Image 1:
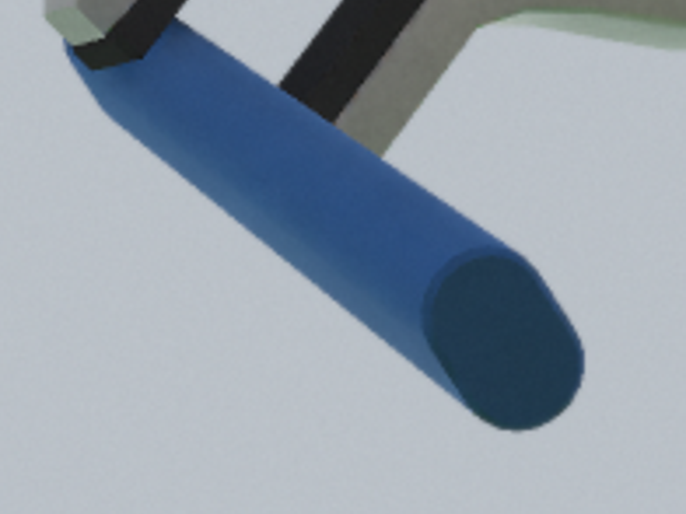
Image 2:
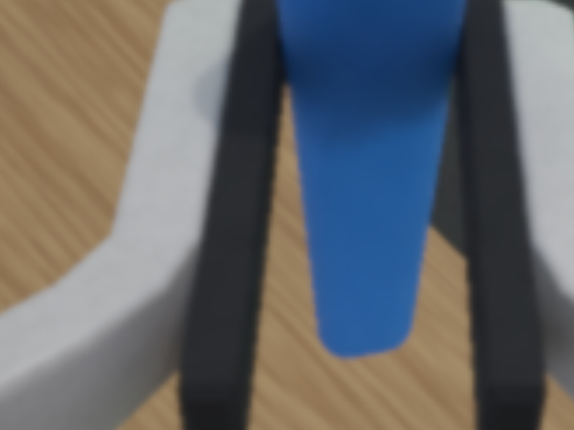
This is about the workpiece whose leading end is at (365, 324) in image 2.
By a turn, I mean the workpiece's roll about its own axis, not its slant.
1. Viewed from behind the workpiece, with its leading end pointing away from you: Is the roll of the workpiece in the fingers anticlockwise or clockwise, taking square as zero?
anticlockwise
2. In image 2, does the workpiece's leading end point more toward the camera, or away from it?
away
